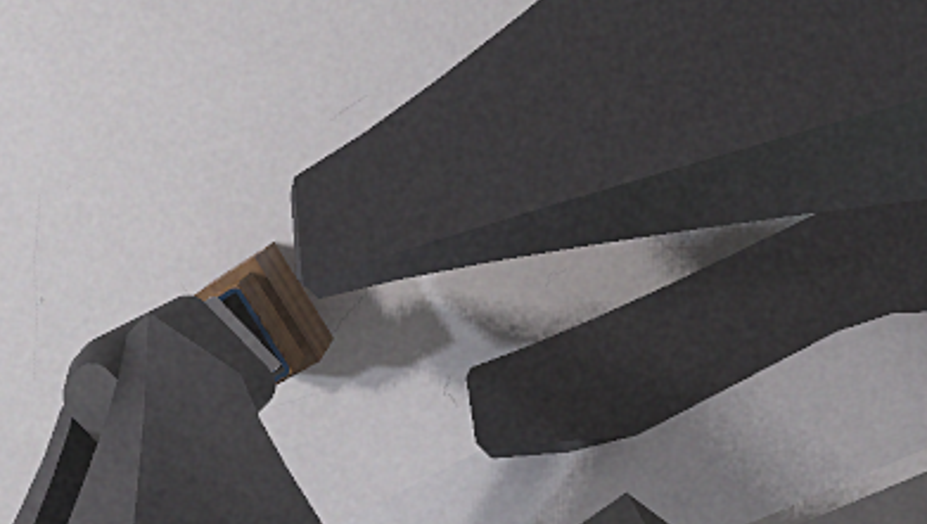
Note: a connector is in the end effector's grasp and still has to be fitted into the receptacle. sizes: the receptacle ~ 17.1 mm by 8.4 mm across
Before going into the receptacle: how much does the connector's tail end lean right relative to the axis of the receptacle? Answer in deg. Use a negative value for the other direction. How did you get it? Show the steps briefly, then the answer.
Tip at (233, 344)
10 mm back along its center line: (214, 357)
If it were straight, that would be at (218, 359)
The difference has a component of 4.0 px left
At about 5.92 px/mm, that's 4.0 / 5.92 = 0.7 mm
Its tail end leans asin(0.7 / 10) = 4° that way, so its tip points right
Final answer: -4

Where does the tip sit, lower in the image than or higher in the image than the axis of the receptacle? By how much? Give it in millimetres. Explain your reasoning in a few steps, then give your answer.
Tip at (233, 344), receptacle at (242, 342)
Gap along the axis ≈ 11.6 mm
Pushed straight in, it lands at (249, 327)
Its miss has a component of 15.1 px toward the top of the picture
Scale that way ≈ 5.27 px/mm
Offset = 15.1 / 5.27 = 2.9 mm
Final answer: 2.9 mm higher

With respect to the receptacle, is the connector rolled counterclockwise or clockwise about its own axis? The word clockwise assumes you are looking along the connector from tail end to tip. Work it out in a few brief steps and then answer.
Across its tip, its midline runs from (200, 310) to (266, 378)
Matched to the receptacle, that would run from (209, 303) to (258, 384)
So it's rolled about 14° counterclockwise
Final answer: Counterclockwise
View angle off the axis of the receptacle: 20°
